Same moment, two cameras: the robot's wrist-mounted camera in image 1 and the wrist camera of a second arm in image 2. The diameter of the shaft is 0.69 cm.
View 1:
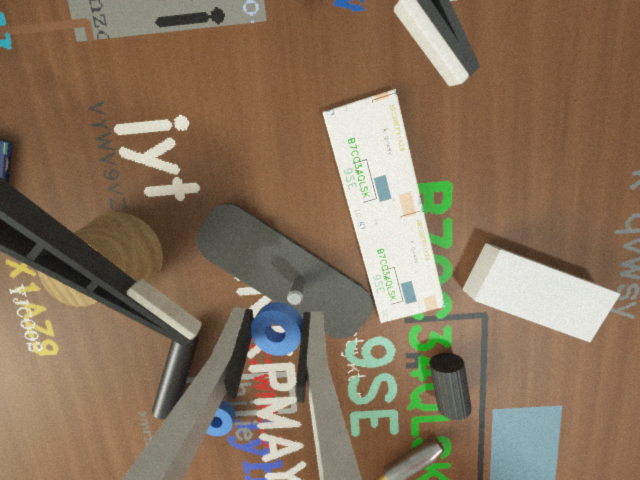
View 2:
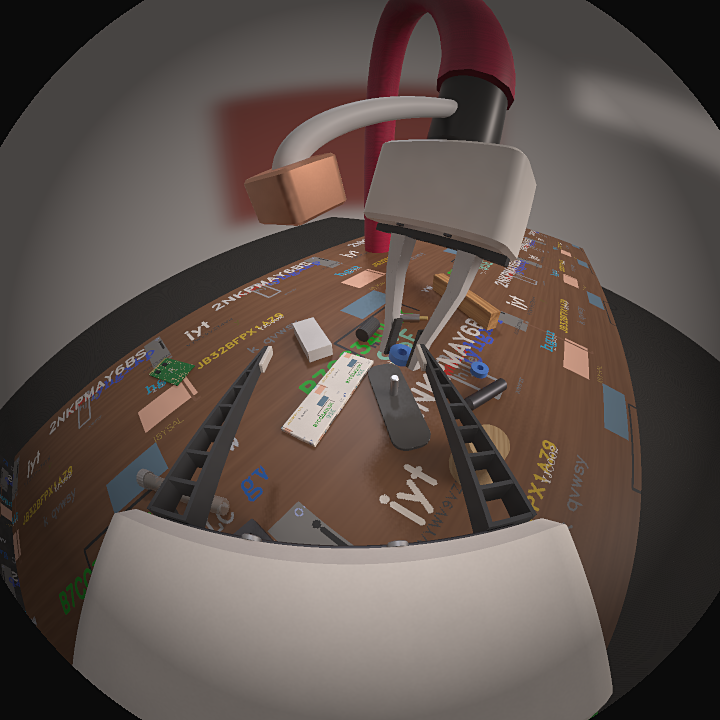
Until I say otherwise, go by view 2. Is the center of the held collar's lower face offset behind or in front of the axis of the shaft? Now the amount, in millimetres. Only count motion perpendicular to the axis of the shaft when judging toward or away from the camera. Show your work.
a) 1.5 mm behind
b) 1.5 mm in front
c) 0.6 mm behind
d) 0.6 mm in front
View 2: leading end at (400, 358), shaft at (394, 377)
View 1: leading end at (279, 323), shaft at (295, 298)
Let g be the gap along the axis, d the offset away from view 2's camera, and s the offset to the right in view 2
s ≈ 3.1 mm
In view 2 it looks 14.3 mm out along the axis: 0.71 g + 0.7 d - 0.01 s = 14.3
In view 1 it looks -3.2 mm across the axis (right is positive): 0.74 d - 0.67 s = -3.2
Solving: g = 21.7 mm, d = -1.5 mm
So: b

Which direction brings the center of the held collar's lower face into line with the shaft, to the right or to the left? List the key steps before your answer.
Leading end at (400, 358), shaft at (394, 377)
Gap along the axis ≈ 21.6 mm
Pushed straight on, it lands at (398, 378)
Its miss has a component of 3.9 px to the right
Scale that way ≈ 1.25 px/mm
Offset = 3.9 / 1.25 = 3.1 mm
So: Left
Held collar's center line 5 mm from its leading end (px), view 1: (276, 331)
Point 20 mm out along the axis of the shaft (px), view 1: (289, 320)
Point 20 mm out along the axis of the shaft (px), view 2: (396, 358)
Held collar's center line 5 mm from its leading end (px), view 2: (401, 353)
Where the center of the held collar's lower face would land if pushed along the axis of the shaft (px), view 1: (287, 299)

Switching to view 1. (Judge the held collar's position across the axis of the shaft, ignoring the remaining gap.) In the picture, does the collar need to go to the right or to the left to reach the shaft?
It needs to go to the right.

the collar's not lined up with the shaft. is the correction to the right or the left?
to the right
